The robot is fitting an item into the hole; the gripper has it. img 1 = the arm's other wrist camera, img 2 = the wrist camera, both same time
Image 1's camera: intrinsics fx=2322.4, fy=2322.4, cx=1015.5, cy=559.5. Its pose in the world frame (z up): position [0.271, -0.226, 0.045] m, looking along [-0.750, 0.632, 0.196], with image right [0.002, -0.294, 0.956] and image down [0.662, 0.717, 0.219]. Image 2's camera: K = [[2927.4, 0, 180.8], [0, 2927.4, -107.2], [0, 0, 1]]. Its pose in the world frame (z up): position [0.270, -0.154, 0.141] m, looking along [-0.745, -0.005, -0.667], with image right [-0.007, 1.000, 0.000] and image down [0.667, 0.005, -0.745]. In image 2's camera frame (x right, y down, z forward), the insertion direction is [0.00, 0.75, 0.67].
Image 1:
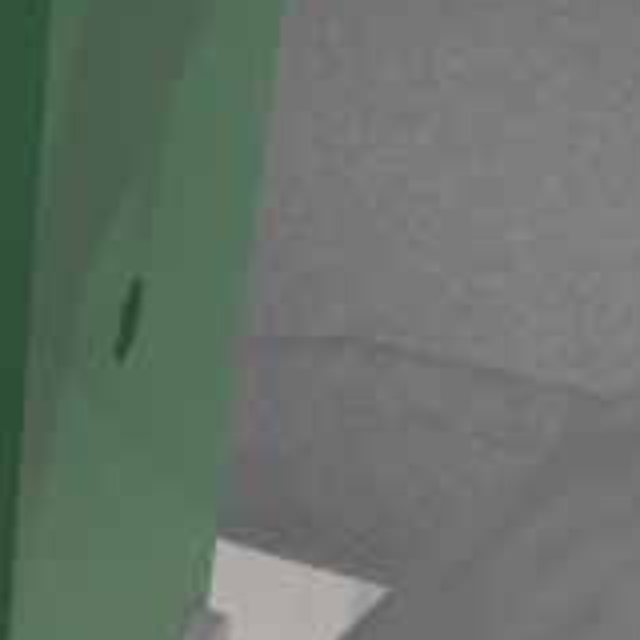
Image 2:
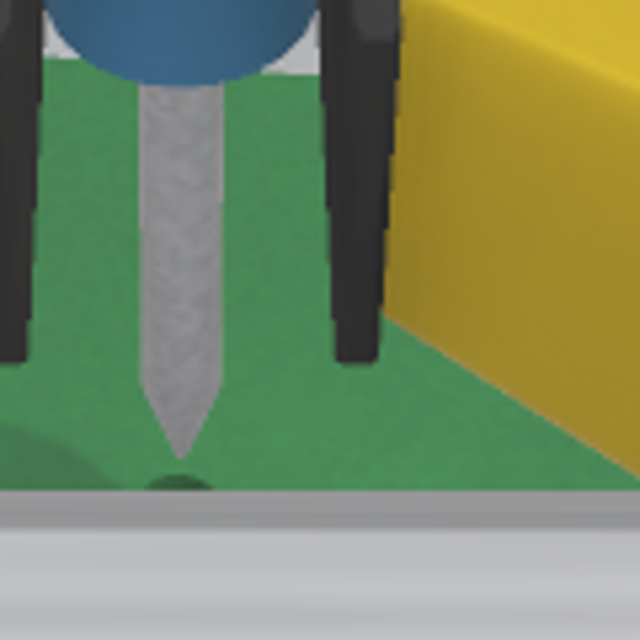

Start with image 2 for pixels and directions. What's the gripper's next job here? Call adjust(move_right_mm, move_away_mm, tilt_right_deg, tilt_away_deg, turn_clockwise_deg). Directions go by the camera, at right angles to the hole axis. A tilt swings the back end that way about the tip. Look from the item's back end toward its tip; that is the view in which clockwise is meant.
adjust(-0.2, 0.0, 0, 0, 0)
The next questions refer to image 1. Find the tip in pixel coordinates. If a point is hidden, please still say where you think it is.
(225, 345)
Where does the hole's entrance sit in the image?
(129, 319)
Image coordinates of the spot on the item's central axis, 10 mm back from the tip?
(446, 395)
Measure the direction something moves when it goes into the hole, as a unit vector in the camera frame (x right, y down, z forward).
[-0.96, -0.22, -0.20]
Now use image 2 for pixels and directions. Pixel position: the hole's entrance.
(177, 509)
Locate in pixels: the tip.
(181, 454)
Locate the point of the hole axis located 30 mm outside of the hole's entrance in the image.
(177, 70)
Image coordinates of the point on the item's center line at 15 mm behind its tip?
(181, 242)
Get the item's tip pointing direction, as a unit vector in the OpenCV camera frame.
[0.00, 0.75, 0.66]
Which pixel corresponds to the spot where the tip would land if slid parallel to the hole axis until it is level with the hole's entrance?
(181, 509)
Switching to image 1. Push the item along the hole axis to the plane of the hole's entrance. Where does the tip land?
(129, 322)
